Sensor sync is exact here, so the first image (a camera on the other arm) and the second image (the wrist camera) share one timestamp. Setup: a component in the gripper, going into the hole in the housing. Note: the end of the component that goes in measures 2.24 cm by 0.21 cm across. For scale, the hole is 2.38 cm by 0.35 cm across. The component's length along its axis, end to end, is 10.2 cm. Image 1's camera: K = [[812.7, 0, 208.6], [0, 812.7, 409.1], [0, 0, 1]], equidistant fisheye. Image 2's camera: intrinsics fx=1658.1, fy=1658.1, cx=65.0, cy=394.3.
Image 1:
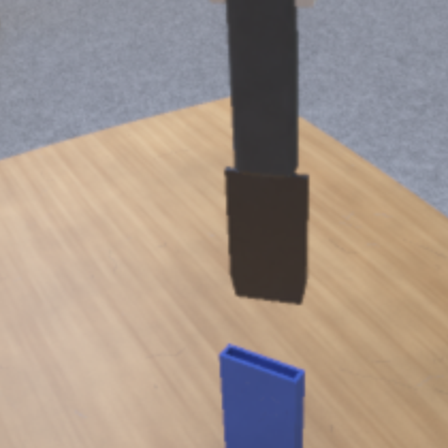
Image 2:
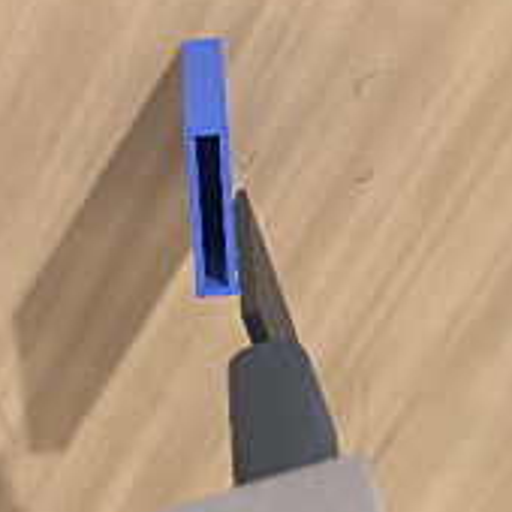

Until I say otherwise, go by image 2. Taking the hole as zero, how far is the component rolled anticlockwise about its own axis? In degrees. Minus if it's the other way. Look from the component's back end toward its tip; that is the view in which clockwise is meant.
+16
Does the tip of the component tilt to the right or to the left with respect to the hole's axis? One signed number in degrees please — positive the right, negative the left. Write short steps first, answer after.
Tip at (264, 253)
50 mm back along its center line: (285, 431)
If it were straight, that would be at (285, 431)
The difference has a component of 0.0 px to the right
At about 9.33 px/mm, that's 0.0 / 9.33 = 0.0 mm
Its back end leans asin(0.0 / 50) = 0° that way
Final answer: 0
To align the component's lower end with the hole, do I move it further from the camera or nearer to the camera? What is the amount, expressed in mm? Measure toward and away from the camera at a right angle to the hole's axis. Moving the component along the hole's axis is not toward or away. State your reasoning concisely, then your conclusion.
Image 2: tip at (264, 253), hole at (211, 213)
Image 1: tip at (268, 299), hole at (261, 362)
Let g be the gap along the axis, d the offset away from image 2's camera, and s the offset to the right in image 2
s ≈ 6.8 mm
In image 2 it looks 5.8 mm out along the axis: 0.36 g + 0.93 d - 0.04 s = 5.8
In image 1 it looks 18.3 mm out along the axis: 0.75 g - 0.32 d + 0.58 s = 18.3
Solving: g = 18.8 mm, d = -0.8 mm
Final answer: further, 0.8 mm
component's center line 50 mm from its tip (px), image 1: (265, 145)
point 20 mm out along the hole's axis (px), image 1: (260, 309)
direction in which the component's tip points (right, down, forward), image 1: [0.06, 0.71, 0.70]
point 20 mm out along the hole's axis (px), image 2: (214, 267)
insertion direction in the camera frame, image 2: [0.06, -0.46, 0.89]
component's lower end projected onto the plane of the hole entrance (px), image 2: (258, 204)
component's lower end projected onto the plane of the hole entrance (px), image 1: (269, 348)
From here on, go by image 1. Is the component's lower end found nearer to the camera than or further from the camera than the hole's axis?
further
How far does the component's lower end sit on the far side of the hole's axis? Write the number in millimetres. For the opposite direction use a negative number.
+6.4
